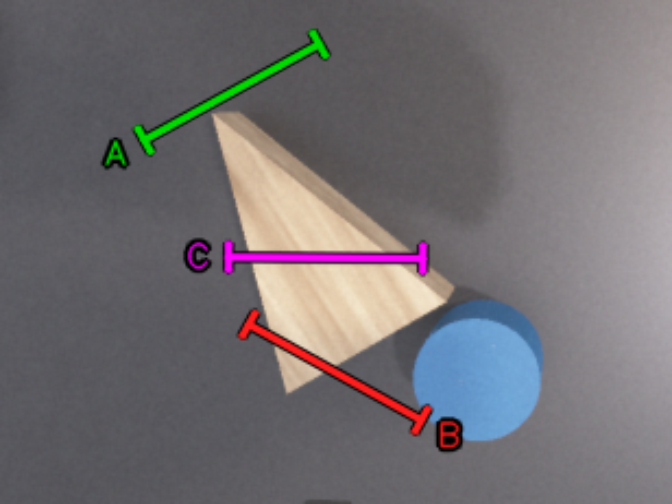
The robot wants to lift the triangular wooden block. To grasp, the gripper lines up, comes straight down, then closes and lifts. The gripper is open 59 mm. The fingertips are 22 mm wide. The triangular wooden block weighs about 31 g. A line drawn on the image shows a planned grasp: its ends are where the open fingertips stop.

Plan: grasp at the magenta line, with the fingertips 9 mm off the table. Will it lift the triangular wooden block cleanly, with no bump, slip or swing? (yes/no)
no
